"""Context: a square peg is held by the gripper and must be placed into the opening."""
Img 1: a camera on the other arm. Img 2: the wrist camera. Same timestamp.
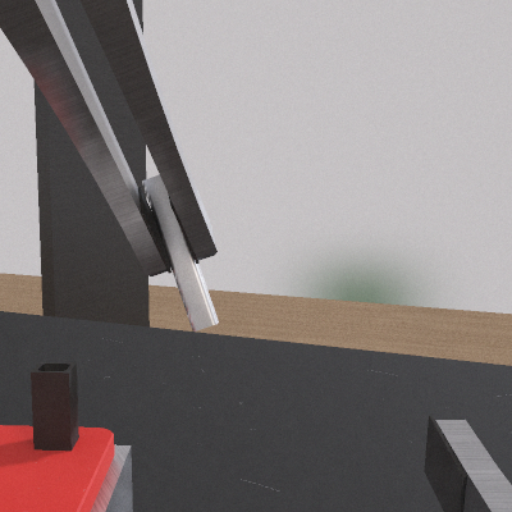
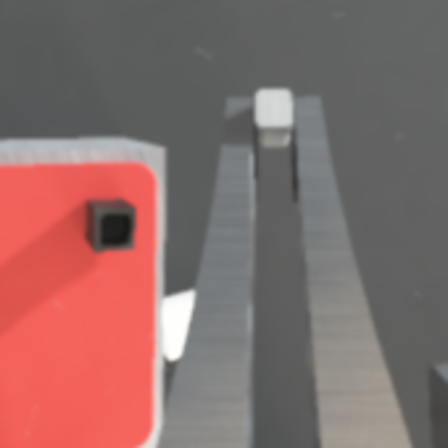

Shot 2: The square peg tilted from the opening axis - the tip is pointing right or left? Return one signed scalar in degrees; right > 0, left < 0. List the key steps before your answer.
Tip at (274, 131)
30 mm back along its center line: (274, 116)
If it were straight, that would be at (320, 135)
The difference has a component of 43.1 px left
At about 4.47 px/mm, that's 43.1 / 4.47 = 9.6 mm
Its rear end leans asin(9.6 / 30) = 19° that way, so its tip points right
So: 19

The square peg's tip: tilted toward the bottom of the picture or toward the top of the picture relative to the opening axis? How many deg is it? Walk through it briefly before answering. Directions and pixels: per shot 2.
Tip at (274, 131)
30 mm back along its center line: (274, 116)
If it were straight, that would be at (320, 135)
The difference has a component of 19.2 px toward the top of the picture
At about 4.88 px/mm, that's 19.2 / 4.88 = 3.9 mm
Its rear end leans asin(3.9 / 30) = 7° that way, so its tip points toward the bottom of the picture
So: Down, 7 degrees

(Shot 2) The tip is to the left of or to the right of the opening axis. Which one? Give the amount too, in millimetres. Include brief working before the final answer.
Tip at (274, 131), opening at (115, 229)
Gap along the axis ≈ 5.8 mm
Pushed straight in, it lands at (266, 130)
Its miss has a component of 149.9 px right
Scale that way ≈ 4.02 px/mm
Offset = 149.9 / 4.02 = 37.3 mm
So: Right, 37.3 mm

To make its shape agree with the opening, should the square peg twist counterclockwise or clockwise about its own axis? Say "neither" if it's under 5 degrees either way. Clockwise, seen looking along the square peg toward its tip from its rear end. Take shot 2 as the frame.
neither

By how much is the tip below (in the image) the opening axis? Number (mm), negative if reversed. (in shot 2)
-22.2

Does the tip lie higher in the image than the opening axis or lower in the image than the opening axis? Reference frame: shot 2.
Higher

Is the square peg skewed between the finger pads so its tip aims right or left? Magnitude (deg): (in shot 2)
0 degrees
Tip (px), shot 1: (206, 326)
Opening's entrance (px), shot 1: (54, 367)
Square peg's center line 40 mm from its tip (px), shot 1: (158, 188)
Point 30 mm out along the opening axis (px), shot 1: (49, 250)
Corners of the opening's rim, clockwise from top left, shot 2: (100, 214), (131, 212), (130, 245), (99, 246)
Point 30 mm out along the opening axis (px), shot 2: (137, 251)
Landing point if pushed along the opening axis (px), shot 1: (206, 347)

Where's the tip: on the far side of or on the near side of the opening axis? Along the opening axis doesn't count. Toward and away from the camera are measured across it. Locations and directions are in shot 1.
Far side
